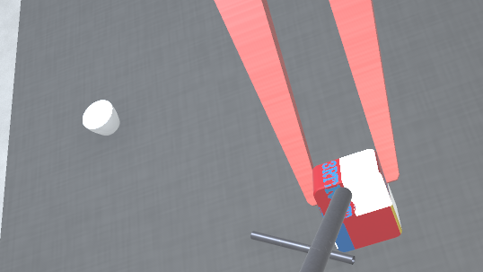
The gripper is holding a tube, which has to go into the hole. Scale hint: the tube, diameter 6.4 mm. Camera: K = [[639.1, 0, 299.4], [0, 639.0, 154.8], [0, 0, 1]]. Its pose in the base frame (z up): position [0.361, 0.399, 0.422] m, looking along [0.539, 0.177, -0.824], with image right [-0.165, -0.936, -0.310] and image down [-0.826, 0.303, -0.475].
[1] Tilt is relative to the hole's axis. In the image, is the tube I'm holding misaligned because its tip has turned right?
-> Yes
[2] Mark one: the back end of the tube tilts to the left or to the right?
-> left
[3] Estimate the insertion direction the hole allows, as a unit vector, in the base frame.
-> [0.89, 0.00, -0.45]
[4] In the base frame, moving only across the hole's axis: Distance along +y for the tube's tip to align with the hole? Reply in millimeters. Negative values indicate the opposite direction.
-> +3.4
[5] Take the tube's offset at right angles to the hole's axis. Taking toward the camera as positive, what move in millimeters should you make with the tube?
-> -14.0 mm
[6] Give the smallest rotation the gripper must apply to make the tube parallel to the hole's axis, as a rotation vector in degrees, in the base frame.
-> [5, -13, 9]
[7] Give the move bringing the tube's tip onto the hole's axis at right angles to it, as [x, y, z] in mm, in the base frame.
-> [-6.1, 3.4, -12.2]
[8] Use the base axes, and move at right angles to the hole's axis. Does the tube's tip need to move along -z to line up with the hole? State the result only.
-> Yes
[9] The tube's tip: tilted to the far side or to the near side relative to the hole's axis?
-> Far side
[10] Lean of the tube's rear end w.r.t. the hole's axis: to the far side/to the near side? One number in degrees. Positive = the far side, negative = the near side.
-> -10
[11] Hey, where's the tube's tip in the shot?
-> x=343, y=195
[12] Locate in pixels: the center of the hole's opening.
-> x=344, y=208
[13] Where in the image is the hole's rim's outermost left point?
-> x=332, y=210
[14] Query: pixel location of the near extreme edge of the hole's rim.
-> x=343, y=199
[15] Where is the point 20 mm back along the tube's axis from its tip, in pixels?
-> x=332, y=222
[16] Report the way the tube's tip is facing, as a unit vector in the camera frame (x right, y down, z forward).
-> [0.24, -0.38, 0.89]
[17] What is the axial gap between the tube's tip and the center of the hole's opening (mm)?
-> 10.9
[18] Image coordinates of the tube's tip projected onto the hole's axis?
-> x=346, y=226
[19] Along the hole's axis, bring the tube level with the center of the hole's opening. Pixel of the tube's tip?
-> x=341, y=178
